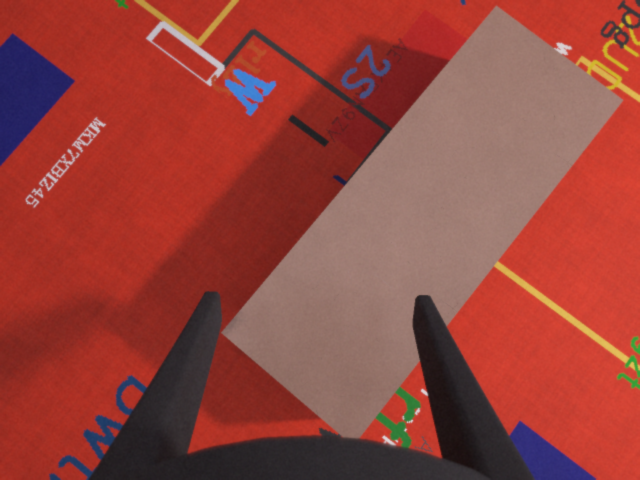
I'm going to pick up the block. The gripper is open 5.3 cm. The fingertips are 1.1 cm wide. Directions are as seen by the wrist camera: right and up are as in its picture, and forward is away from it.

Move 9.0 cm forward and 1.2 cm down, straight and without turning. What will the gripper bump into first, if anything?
The block

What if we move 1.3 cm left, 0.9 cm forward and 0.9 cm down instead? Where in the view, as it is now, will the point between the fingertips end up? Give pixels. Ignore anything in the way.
(273, 335)

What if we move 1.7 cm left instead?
(254, 308)

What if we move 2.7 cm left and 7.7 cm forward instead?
(254, 284)

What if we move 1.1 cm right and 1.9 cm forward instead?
(352, 301)
